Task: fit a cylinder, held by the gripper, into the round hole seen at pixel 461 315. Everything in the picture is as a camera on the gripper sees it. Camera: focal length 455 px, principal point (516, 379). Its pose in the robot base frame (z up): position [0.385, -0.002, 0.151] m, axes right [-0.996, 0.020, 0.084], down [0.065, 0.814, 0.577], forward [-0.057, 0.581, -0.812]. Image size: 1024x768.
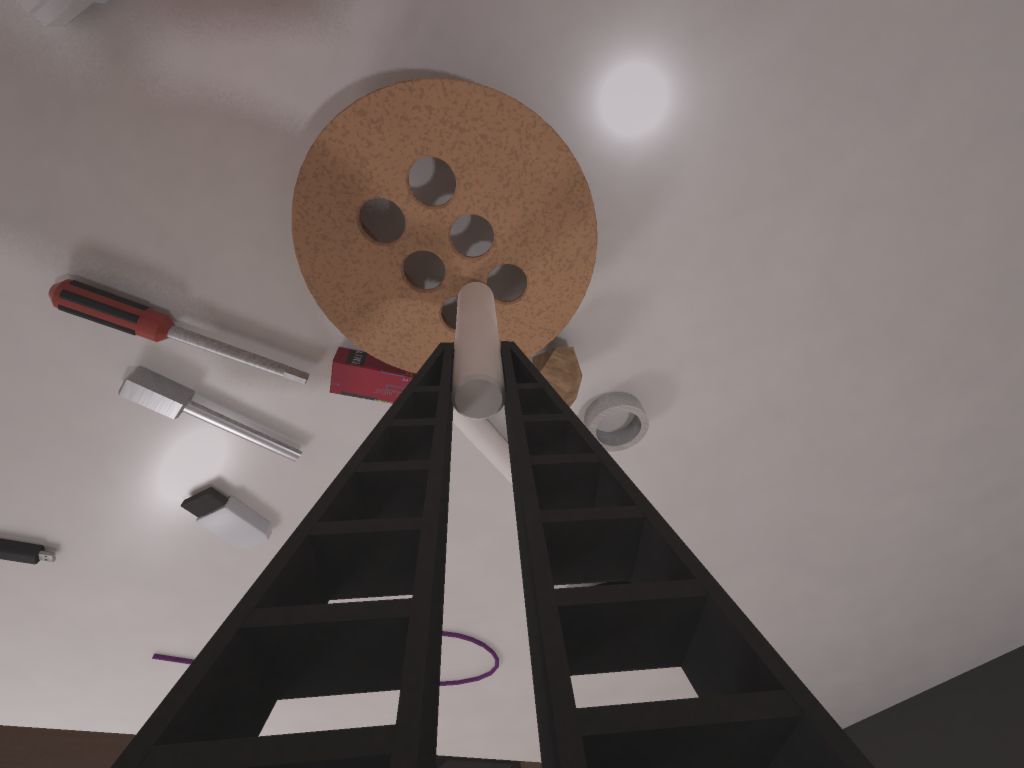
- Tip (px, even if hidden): (475, 298)
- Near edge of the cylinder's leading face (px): (476, 283)
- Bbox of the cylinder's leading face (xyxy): [460, 283, 491, 312]
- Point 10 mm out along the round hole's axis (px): (460, 327)
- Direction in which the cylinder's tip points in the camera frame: [-0.09, -0.51, 0.86]
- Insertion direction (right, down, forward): [-0.08, -0.58, 0.81]
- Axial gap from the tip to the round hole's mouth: 2 mm
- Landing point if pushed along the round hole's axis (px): (475, 296)
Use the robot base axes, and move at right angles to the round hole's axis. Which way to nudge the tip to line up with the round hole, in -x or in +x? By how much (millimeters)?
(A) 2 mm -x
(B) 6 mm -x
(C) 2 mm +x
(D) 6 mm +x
D
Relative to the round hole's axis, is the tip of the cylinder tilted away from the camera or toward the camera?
Away
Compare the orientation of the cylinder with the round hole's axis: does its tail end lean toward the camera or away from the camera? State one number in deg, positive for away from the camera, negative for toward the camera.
-5
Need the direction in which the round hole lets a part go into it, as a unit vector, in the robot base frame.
[0.00, 0.00, -1.00]
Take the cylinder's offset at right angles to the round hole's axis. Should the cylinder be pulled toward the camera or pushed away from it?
pushed
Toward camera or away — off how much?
8 mm toward the camera.
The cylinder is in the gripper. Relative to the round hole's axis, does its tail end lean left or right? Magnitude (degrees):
0 deg
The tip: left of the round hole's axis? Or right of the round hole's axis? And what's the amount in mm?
Right, 6 mm
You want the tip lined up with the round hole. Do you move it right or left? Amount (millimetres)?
Left, 6 mm
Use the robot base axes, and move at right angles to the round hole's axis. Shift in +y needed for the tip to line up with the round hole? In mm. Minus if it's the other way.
+8
